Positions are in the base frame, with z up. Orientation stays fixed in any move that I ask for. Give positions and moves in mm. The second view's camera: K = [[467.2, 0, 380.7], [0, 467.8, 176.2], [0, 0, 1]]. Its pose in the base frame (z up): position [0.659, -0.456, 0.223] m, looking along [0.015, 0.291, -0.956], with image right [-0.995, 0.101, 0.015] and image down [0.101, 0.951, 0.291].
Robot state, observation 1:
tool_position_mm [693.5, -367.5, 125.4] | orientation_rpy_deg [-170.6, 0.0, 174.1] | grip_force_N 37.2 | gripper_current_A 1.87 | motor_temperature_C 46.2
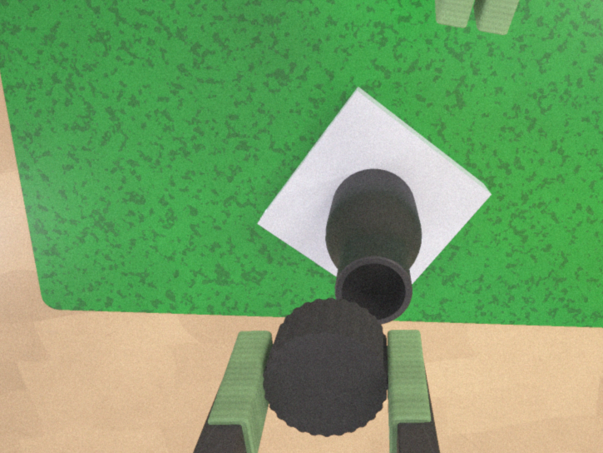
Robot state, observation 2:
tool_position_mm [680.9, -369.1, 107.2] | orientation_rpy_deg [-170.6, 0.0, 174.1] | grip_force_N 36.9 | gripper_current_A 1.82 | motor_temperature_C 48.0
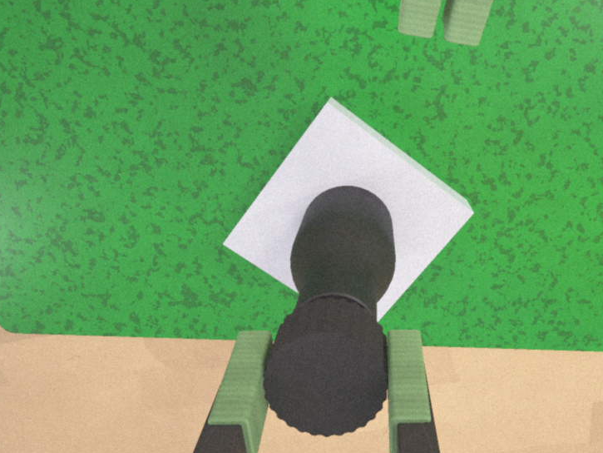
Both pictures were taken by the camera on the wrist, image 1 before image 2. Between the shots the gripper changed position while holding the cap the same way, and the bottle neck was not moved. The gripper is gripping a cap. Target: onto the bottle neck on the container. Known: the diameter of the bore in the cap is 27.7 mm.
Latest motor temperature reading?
48.0 C
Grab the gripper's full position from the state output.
[680.9, -369.1, 107.2]
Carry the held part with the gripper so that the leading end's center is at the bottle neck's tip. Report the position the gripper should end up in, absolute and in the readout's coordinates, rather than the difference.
[680.8, -369.1, 99.8]
